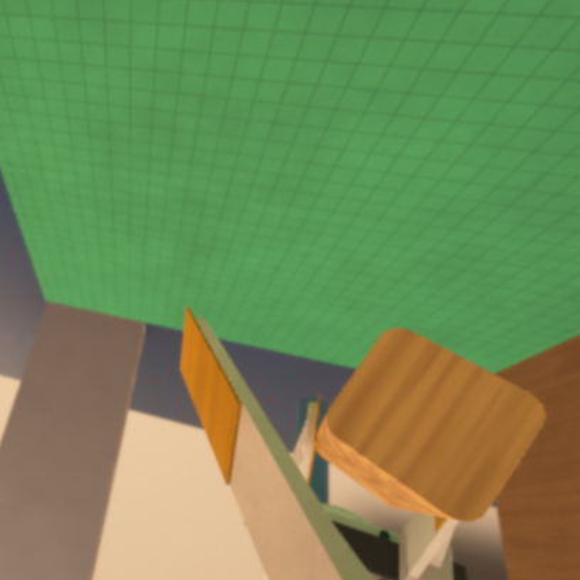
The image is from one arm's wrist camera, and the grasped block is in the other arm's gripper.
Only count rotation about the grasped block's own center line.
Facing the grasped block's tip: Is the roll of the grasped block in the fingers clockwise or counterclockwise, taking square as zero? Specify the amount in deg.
Clockwise, 24.2°
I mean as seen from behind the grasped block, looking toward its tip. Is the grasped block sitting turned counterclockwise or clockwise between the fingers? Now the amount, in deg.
Counterclockwise, 24.2°
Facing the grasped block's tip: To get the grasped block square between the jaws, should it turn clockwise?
No
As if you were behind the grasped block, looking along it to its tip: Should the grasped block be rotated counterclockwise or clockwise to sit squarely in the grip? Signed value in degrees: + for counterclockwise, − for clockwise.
-24.2
